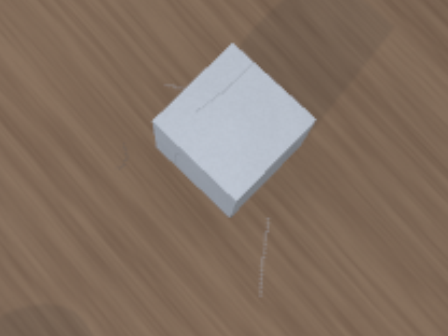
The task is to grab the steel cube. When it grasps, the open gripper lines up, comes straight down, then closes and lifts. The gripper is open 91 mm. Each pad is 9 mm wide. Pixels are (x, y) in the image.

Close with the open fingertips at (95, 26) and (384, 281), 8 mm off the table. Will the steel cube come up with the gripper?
Yes
